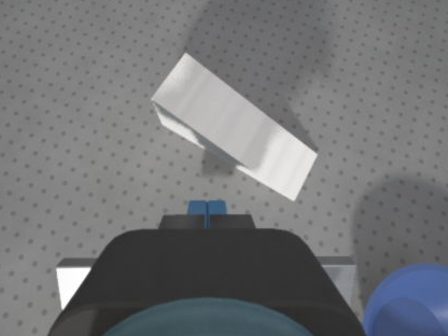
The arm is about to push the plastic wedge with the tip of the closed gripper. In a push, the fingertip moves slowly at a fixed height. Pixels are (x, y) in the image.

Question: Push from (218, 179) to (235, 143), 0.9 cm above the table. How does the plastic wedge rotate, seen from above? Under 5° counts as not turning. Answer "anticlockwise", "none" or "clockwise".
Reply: anticlockwise
